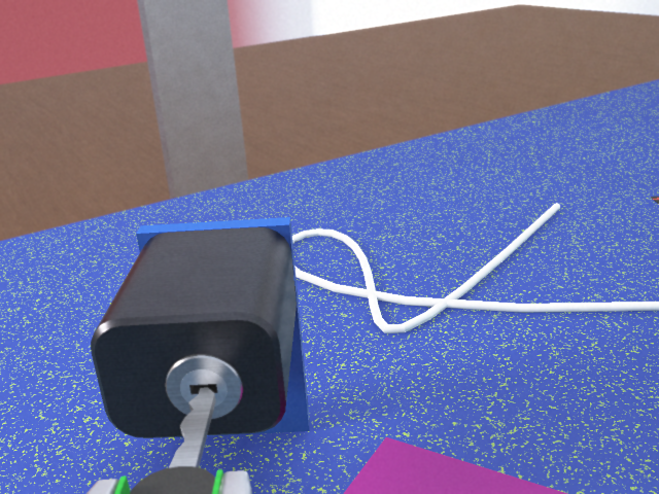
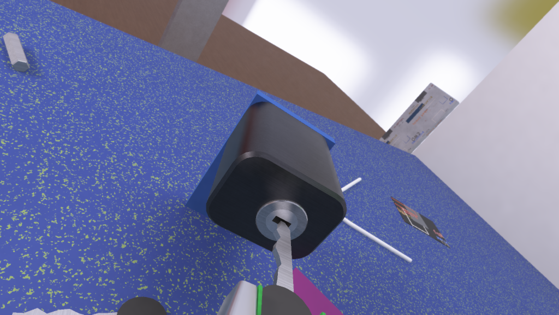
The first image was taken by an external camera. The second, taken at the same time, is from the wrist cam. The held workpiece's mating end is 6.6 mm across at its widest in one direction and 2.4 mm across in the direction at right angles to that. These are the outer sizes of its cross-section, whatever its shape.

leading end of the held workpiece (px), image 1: [204, 391]
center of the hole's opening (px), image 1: [203, 389]
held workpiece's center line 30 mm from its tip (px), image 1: [183, 466]
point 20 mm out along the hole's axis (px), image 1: [190, 437]
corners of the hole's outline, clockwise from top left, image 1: [189, 384], [216, 383], [218, 393], [191, 394]
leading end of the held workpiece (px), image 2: [281, 223]
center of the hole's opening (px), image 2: [281, 222]
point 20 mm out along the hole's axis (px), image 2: [282, 260]
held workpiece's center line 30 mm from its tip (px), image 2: [282, 286]
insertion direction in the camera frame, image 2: [0.00, -0.47, 0.88]
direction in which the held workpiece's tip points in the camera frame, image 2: [-0.01, -0.46, 0.89]
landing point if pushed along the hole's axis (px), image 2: [281, 223]
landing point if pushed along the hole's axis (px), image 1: [204, 391]

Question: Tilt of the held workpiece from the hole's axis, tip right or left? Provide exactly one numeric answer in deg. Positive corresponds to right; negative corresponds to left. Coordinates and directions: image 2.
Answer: -0.5

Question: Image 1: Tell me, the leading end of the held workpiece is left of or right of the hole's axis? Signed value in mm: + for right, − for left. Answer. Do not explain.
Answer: 0.4
